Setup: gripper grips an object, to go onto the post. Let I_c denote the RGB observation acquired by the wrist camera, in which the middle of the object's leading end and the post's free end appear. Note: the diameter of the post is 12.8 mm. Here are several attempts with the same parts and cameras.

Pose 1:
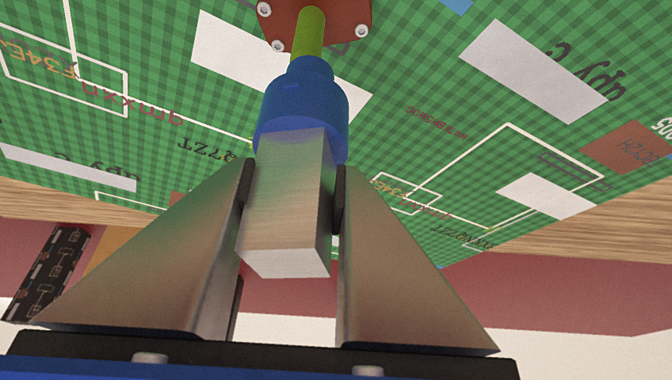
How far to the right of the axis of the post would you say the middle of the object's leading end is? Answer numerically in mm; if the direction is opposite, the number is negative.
3
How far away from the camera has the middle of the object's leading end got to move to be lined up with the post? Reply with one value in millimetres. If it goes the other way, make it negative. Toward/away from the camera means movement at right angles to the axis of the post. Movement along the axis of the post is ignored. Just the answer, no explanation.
3
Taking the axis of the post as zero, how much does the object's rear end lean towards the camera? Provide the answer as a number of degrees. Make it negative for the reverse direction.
0.0
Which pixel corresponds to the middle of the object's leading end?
x=310, y=76
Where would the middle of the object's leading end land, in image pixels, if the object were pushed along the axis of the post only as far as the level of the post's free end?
x=312, y=59

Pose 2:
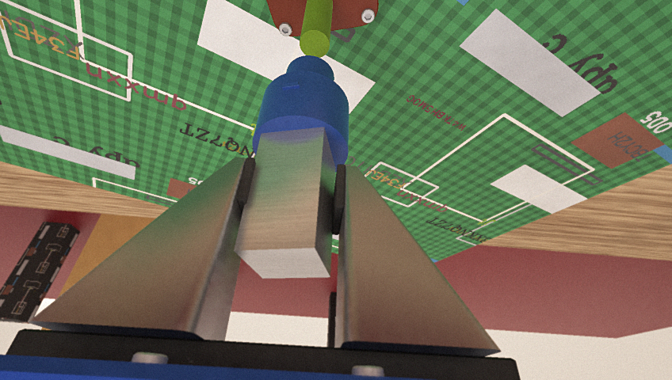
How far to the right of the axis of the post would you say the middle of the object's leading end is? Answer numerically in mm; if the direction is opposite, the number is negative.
0
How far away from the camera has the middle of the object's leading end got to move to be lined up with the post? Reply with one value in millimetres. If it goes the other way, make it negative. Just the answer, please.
0
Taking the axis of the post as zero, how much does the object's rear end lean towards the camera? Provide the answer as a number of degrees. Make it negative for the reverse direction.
0.0
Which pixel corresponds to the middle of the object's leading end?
x=310, y=77
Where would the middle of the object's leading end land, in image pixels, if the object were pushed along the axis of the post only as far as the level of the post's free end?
x=314, y=44
